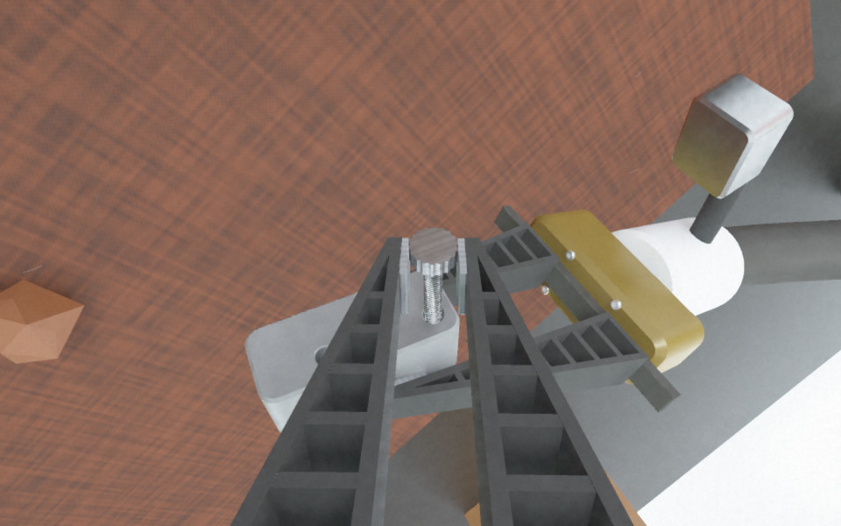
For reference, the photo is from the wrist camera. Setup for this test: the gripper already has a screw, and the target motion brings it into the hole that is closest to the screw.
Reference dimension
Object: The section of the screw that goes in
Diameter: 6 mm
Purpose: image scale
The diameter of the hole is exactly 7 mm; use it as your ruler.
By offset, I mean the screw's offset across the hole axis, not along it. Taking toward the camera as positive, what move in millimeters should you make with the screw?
-3.4 mm
